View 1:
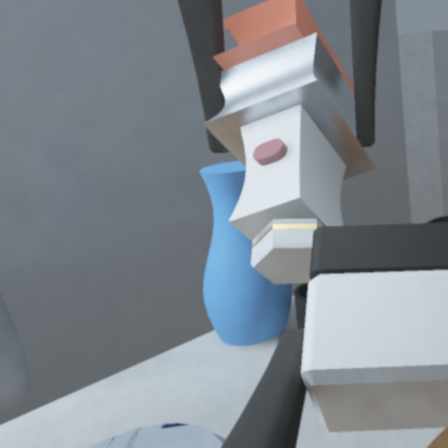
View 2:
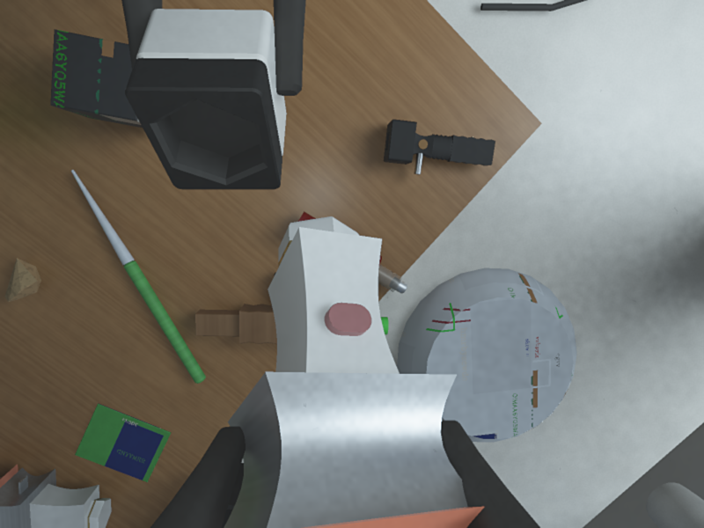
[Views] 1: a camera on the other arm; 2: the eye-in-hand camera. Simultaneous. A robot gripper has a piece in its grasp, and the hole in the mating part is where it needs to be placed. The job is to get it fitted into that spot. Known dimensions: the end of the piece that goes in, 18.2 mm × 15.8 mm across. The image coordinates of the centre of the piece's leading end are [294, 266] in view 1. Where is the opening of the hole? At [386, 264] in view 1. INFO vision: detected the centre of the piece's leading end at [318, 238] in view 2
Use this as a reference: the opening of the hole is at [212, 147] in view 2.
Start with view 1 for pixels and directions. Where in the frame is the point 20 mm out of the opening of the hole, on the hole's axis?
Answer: [383, 178]
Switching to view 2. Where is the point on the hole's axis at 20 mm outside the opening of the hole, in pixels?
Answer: [196, 232]
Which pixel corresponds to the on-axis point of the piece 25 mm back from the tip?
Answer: [325, 347]
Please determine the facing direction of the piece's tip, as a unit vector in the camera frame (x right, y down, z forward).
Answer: [-0.09, -0.88, 0.46]
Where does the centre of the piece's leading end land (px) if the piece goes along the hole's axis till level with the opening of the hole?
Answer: [319, 201]
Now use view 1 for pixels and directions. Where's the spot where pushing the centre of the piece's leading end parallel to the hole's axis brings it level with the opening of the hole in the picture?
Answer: [289, 310]
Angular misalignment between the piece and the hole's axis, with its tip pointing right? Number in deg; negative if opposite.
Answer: 4.5
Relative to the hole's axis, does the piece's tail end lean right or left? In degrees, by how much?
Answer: 4.5° left
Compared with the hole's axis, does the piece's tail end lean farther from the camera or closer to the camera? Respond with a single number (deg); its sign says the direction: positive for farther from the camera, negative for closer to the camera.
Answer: 0.7
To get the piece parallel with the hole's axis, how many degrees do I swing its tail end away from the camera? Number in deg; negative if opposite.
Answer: -0.7
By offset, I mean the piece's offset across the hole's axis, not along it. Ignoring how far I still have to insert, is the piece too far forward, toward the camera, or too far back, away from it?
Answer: It's too far back.
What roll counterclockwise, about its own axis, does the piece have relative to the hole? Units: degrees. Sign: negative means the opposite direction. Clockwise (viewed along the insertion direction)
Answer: -20.8
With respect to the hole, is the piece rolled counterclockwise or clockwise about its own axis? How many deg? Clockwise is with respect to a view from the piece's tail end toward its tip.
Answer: 20.8° clockwise
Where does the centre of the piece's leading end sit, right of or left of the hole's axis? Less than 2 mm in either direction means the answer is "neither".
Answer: Left
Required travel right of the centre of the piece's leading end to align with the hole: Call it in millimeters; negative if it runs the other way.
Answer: 18.1
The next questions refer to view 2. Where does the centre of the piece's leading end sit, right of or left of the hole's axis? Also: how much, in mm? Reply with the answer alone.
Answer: 23.2 mm right
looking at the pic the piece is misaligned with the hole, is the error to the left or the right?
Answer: to the right
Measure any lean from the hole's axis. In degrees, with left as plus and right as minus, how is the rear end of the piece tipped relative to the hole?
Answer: -4.5°
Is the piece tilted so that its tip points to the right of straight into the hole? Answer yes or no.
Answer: no
